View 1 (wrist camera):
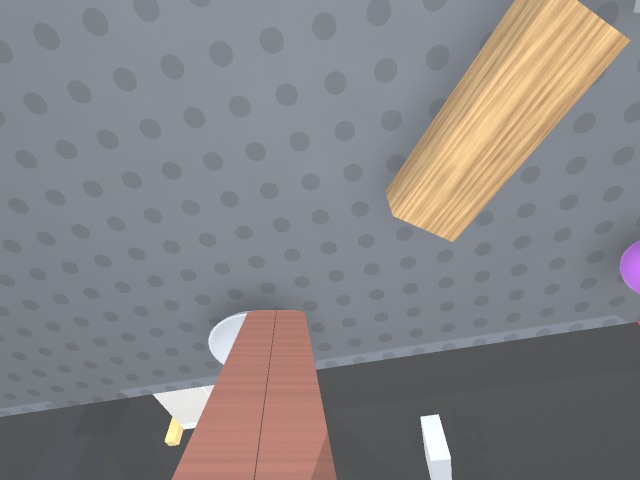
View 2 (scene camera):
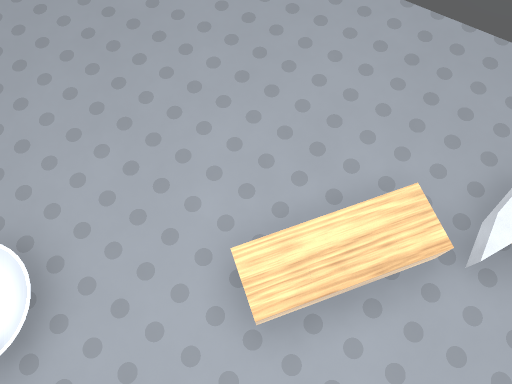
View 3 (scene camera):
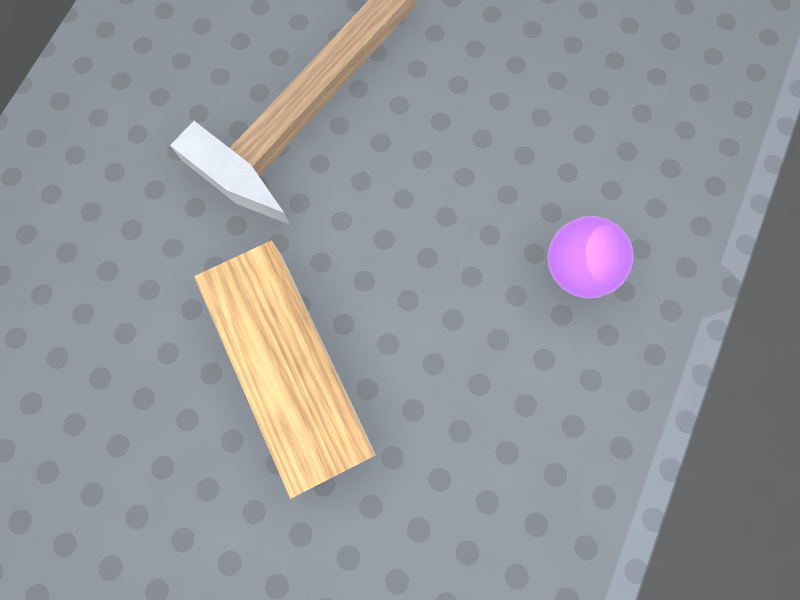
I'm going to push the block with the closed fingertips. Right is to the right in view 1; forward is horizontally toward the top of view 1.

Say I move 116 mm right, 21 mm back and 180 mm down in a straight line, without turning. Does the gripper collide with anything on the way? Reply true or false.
true
